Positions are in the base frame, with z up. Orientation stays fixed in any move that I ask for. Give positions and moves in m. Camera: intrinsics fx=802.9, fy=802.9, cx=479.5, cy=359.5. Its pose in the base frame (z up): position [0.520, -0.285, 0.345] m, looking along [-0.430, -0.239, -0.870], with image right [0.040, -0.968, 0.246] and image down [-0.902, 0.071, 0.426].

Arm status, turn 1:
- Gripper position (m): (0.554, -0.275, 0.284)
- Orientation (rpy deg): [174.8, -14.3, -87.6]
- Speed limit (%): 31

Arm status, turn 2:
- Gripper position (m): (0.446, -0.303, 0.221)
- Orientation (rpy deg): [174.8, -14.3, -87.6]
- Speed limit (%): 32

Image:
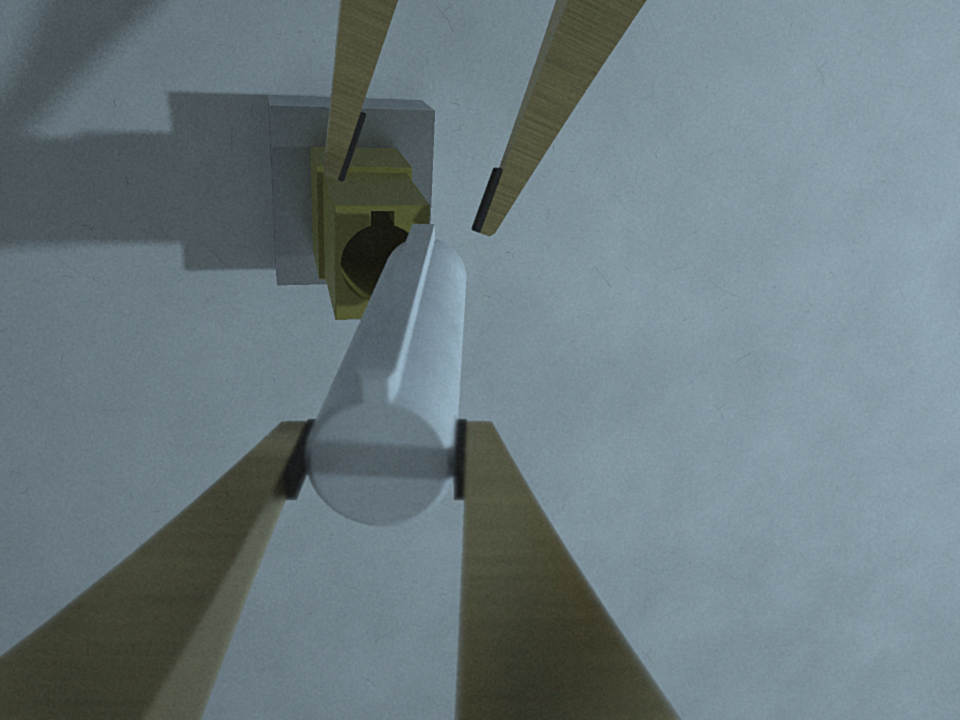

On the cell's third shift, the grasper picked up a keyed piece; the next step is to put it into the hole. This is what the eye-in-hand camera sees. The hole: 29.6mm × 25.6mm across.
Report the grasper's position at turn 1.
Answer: (0.554, -0.275, 0.284)
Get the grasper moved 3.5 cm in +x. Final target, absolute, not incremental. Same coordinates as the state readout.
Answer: (0.481, -0.303, 0.221)
